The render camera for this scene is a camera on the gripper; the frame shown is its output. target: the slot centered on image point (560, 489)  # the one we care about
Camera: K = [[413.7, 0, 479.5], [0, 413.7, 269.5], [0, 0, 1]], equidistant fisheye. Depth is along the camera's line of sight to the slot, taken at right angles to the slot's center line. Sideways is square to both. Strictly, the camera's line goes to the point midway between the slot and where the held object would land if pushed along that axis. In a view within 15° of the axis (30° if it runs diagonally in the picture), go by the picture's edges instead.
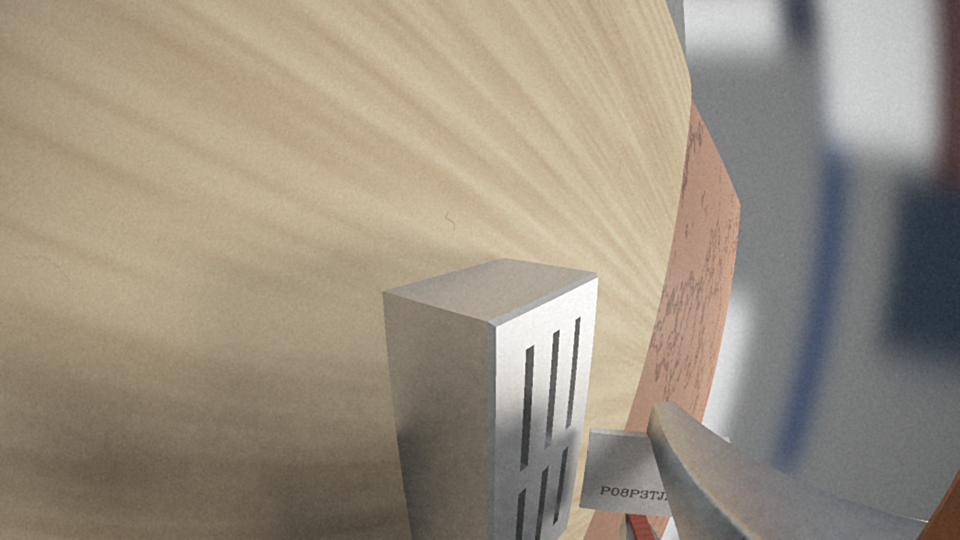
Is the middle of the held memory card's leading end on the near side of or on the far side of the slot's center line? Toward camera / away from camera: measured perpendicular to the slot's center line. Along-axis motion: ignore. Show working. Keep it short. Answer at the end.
Leading end at (584, 470), slot at (560, 489)
Gap along the axis ≈ 2.4 mm
Pushed straight in, it lands at (575, 466)
Its miss has a component of 4.5 px to the far side
Scale that way ≈ 1.29 px/mm
Offset = 4.5 / 1.29 = 3.5 mm
=> far side

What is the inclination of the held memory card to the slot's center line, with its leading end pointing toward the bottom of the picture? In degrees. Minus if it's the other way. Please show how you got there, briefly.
Leading end at (584, 470)
10 mm back along its center line: (626, 474)
If it were straight, that would be at (623, 484)
The difference has a component of 10.6 px toward the top of the picture
At about 4.3 px/mm, that's 10.6 / 4.3 = 2.5 mm
Its back end leans asin(2.5 / 10) = 14° that way, so its leading end points toward the bottom of the picture
=> 14

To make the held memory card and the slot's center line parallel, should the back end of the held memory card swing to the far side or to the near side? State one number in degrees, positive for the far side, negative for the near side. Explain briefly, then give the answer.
If it were straight, the held memory card would be seen about 74° from end-on
It's seen about 88° from end-on
Its back end leans 88 - 74 = 14° to the far side, so its leading end points to the near side
=> -14
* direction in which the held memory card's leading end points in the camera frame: [-0.94, -0.06, 0.34]
